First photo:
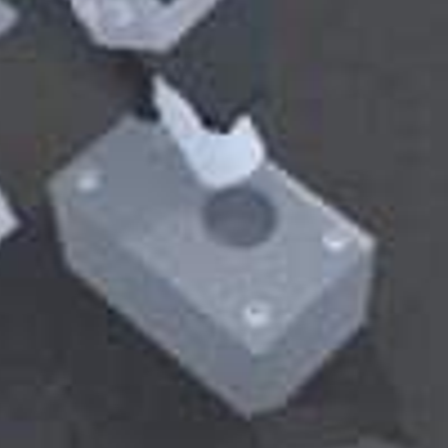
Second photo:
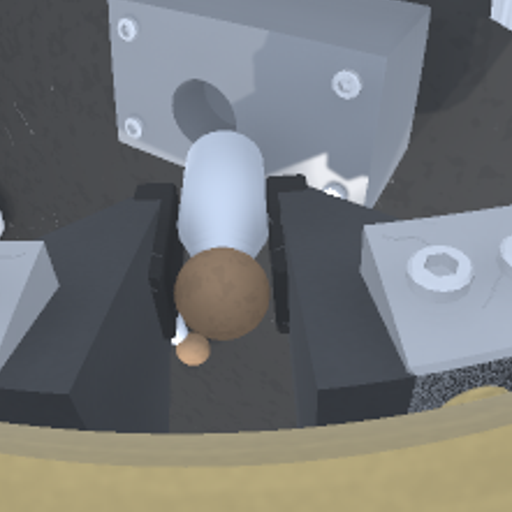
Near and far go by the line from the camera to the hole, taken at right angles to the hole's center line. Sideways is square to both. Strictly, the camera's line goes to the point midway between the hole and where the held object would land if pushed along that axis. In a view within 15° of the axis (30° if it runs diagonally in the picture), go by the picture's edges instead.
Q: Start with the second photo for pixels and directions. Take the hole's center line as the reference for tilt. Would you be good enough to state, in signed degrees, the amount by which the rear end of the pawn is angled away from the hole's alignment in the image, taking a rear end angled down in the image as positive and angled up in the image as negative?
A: +21°

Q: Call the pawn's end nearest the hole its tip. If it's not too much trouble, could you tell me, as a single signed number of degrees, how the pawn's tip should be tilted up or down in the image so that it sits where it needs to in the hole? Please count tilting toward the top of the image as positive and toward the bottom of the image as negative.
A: -21°

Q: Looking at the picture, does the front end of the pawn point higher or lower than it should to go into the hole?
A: higher

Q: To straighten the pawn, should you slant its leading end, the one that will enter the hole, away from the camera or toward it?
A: toward

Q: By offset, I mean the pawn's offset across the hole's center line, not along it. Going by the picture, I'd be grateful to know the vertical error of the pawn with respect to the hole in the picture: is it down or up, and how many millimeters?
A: Down, 9.2 mm

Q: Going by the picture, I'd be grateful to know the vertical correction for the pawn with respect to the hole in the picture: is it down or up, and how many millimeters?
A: Up, 9.2 mm
